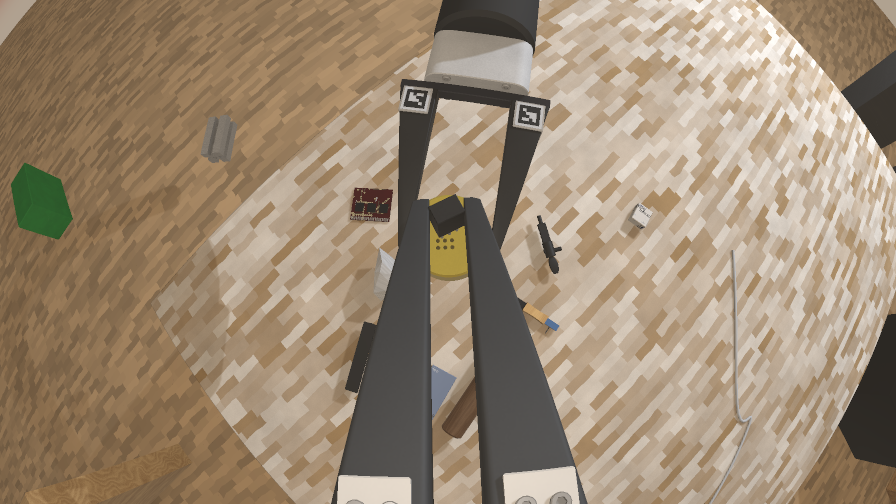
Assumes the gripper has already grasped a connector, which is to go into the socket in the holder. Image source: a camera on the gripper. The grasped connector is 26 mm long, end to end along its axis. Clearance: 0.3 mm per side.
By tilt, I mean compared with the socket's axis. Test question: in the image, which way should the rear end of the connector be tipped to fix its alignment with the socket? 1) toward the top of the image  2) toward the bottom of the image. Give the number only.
2
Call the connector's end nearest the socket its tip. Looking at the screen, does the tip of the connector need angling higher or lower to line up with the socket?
Higher
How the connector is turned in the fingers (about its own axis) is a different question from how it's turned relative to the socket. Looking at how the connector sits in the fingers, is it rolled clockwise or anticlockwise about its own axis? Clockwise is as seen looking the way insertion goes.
anticlockwise
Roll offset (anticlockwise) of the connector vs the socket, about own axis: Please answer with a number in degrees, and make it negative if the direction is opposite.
25
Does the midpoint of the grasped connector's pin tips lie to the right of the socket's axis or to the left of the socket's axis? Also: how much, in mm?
right, 2.2 mm
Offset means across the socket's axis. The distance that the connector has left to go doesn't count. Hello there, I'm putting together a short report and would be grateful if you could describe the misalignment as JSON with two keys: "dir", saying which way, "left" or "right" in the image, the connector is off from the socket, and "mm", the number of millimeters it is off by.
{"dir": "right", "mm": 2.2}
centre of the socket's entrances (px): (444, 244)
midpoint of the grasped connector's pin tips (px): (447, 230)
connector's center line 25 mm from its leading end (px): (446, 209)
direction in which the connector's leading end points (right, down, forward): [0.01, 0.25, 0.97]
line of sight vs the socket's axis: 12 degrees
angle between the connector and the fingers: 65 degrees
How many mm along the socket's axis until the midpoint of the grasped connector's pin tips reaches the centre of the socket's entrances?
Unclear when looking along the axis: probably 23 to 44 mm. A look from the side would help.
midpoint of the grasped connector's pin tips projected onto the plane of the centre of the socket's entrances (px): (449, 243)
